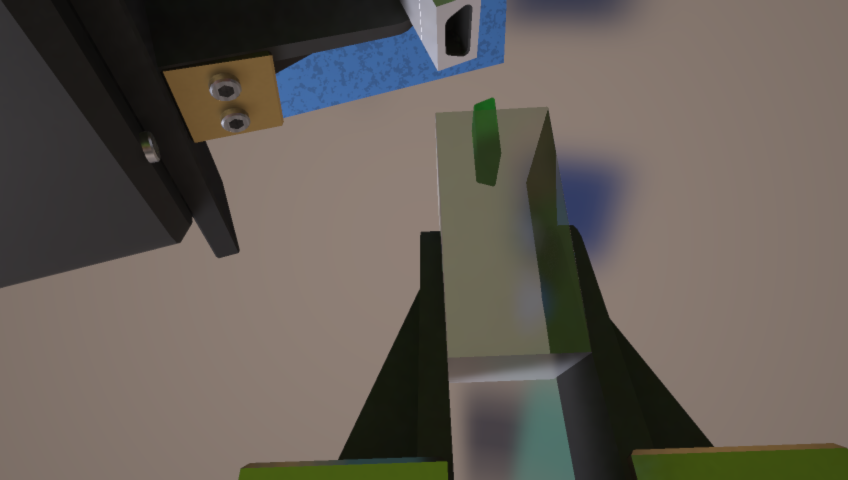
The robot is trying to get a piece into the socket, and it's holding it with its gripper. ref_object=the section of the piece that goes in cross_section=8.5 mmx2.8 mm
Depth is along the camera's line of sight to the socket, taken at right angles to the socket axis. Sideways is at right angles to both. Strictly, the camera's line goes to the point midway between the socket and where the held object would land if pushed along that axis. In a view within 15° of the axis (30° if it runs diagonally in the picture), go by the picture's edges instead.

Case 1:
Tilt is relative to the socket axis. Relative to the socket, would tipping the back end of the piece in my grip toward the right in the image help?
Yes
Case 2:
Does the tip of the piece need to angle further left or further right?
Further left
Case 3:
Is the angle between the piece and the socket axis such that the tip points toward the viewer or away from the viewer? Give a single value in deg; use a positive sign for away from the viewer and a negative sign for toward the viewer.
9.5
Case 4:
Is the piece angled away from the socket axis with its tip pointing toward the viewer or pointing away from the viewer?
Away
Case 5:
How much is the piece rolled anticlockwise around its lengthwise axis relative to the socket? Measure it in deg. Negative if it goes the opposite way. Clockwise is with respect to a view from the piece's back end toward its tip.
-0.5
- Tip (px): (482, 117)
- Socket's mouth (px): (458, 34)
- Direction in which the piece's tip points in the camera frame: [-0.03, -0.91, 0.42]
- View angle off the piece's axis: 51.3 degrees
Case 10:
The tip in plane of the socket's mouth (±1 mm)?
No
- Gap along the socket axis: 15.9 mm
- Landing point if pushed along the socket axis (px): (439, 41)
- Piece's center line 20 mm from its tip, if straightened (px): (548, 233)
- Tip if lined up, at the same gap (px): (502, 109)
